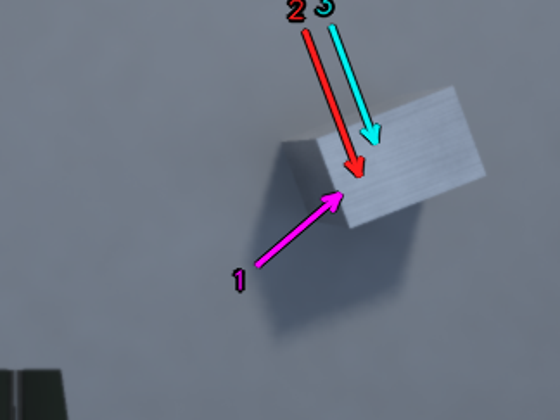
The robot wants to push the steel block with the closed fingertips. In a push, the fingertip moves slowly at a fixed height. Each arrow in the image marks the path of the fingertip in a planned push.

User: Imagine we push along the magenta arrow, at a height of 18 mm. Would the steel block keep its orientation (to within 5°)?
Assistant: Yes
